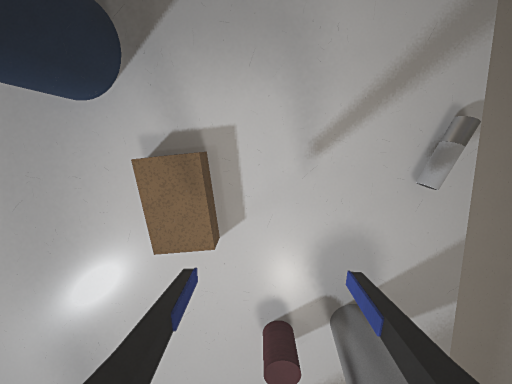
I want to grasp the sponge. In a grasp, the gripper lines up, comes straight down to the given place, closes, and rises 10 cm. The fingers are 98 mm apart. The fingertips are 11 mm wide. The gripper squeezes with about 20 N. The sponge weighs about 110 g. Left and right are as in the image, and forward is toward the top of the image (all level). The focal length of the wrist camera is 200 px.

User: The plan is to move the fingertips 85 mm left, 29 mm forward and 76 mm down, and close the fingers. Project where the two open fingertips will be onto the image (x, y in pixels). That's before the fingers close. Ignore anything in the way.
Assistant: [133, 200] and [231, 202]

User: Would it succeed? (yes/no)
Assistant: yes
